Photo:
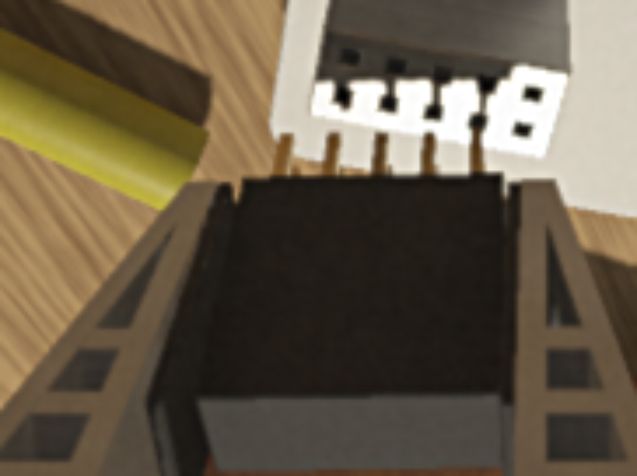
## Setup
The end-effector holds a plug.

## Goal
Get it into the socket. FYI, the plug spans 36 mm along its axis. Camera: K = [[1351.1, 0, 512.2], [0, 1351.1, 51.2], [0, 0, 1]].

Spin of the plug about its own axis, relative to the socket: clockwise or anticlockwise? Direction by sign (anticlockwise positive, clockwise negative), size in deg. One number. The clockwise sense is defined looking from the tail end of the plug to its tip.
14

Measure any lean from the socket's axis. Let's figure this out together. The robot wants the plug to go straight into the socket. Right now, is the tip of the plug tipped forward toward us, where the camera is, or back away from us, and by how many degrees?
Forward toward us, 6 degrees.

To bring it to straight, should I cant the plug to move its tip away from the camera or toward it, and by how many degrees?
Tip away from the camera, 6°

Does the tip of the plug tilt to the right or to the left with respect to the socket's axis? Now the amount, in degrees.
left, 2°

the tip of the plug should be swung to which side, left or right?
right

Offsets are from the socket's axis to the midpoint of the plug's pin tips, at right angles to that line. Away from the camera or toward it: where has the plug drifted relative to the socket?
Away from it

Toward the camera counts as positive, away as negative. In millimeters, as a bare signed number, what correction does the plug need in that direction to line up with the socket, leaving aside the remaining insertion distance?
4

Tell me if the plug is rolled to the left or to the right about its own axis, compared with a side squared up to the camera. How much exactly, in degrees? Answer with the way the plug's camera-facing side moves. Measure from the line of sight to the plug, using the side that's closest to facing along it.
left, 9°

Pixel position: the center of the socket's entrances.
[437, 95]

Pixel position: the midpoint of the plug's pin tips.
[384, 153]

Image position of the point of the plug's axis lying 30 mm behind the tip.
[360, 382]

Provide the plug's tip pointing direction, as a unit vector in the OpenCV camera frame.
[0.00, -0.64, 0.77]

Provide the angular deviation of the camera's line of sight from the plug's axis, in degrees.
44°

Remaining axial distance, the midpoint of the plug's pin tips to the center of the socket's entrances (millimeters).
6 mm

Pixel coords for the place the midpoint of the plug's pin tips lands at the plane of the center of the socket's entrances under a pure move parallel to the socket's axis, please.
[388, 121]

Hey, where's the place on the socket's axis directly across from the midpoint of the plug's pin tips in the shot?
[434, 126]

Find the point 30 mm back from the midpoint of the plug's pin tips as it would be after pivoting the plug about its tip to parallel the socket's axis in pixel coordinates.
[353, 360]

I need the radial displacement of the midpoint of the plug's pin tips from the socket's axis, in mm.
7 mm
